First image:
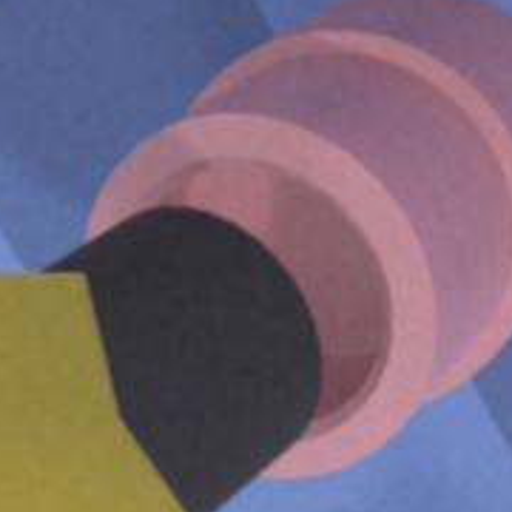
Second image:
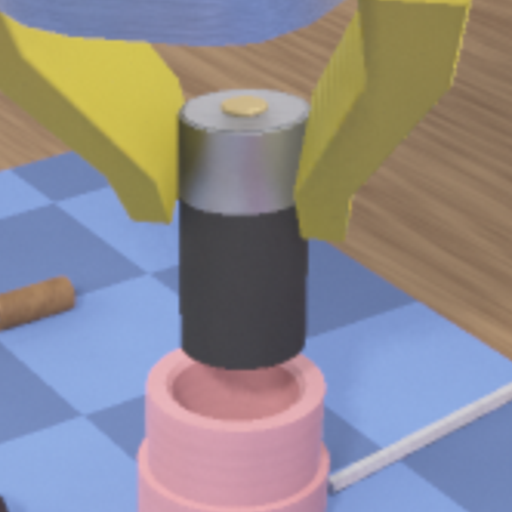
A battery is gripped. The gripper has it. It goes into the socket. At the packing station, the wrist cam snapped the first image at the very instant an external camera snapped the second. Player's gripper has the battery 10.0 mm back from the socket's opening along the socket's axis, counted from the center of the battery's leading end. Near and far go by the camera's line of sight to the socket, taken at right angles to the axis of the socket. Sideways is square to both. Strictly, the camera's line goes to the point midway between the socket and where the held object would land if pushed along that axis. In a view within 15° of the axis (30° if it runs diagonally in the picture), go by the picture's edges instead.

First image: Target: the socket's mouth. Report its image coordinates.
(244, 308)
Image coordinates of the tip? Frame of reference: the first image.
(197, 341)
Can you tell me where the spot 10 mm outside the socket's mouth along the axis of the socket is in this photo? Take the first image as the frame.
(192, 351)
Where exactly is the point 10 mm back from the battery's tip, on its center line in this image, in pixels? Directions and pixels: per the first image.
(132, 388)
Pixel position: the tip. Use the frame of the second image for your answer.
(242, 343)
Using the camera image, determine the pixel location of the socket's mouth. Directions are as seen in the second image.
(235, 383)
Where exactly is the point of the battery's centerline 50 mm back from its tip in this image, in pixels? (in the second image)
(244, 109)
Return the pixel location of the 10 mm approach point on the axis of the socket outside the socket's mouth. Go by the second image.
(237, 342)
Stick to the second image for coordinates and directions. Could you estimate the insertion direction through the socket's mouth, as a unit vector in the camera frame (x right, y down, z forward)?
[0.05, 0.79, 0.61]
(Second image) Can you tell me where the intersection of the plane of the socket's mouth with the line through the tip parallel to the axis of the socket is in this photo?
(241, 384)
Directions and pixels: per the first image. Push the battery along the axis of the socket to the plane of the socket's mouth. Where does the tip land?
(250, 298)
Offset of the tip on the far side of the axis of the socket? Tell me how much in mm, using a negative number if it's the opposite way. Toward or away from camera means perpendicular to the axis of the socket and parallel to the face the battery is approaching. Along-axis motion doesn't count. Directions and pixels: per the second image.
-1
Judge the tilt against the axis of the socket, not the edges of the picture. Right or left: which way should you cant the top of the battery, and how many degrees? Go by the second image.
Right, 2 degrees
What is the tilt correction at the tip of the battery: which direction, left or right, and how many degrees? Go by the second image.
Left, 2°
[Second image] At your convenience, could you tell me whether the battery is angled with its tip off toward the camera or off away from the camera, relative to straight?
Toward
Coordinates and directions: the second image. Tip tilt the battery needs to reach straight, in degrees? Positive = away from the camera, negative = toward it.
+5°
